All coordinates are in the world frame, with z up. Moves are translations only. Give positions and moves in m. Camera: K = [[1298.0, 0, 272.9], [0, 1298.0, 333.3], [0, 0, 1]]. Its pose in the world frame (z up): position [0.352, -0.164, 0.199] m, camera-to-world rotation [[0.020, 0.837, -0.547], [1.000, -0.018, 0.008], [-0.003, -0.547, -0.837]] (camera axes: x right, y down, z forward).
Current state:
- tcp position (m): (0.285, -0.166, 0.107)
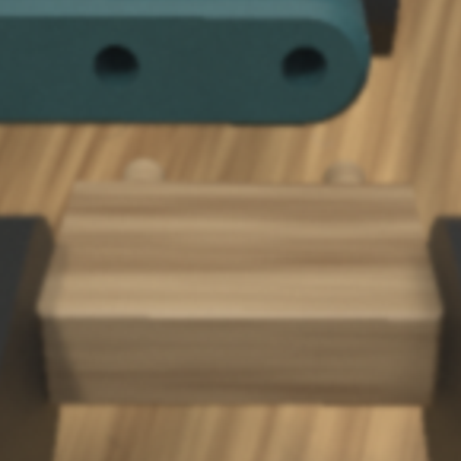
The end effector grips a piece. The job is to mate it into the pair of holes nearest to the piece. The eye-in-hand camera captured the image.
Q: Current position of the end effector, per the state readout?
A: (0.285, -0.166, 0.107)
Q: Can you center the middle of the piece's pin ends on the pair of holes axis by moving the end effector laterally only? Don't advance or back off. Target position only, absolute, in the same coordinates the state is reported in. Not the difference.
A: (0.283, -0.170, 0.113)
